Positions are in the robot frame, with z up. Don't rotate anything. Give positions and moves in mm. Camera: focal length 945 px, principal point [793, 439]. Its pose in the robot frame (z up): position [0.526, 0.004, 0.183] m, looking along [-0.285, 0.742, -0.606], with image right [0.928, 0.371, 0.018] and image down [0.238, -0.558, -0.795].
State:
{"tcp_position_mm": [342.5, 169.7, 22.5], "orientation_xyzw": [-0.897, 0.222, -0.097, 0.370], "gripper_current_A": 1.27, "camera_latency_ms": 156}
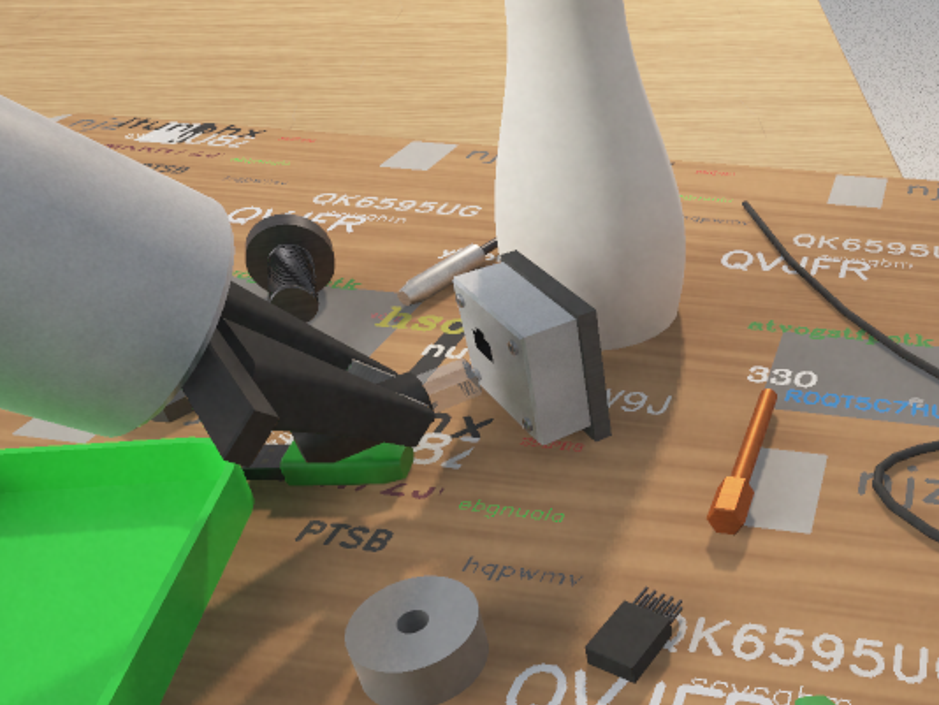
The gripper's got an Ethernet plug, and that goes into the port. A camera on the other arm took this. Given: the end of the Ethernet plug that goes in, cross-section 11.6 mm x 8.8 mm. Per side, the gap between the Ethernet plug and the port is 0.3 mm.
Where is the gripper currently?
[342.5, 169.7, 22.5]
